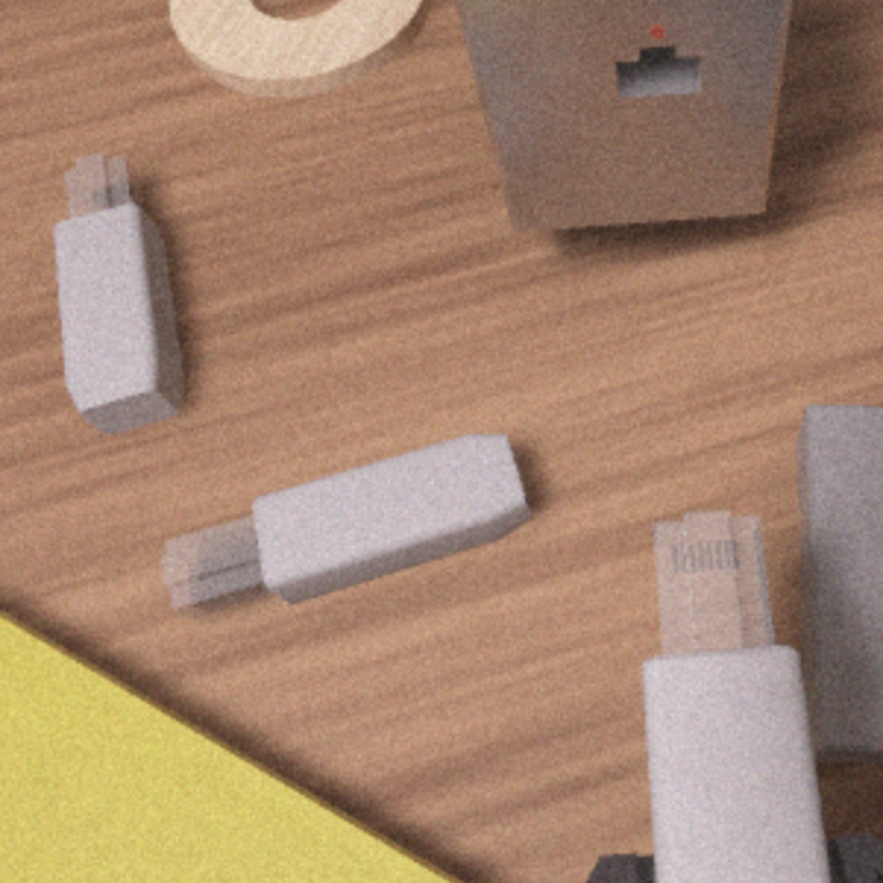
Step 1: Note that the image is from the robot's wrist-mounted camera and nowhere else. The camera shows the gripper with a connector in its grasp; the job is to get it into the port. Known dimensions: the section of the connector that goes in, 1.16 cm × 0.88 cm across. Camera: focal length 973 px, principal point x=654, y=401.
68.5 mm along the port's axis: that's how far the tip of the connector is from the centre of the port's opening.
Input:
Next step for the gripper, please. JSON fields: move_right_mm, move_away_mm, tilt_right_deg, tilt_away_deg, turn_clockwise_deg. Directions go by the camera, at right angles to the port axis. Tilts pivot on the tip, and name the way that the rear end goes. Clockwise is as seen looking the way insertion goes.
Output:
{"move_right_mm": 0.0, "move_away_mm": -0.1, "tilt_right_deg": 0, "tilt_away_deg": 0, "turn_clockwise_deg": 0}
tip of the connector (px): x=704, y=527
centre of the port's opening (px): x=658, y=77
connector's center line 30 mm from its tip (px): x=734, y=815
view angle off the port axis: 44.8 degrees
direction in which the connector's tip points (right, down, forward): [-0.07, -0.89, 0.45]
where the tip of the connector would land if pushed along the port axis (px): x=658, y=77
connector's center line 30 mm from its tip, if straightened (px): x=734, y=816
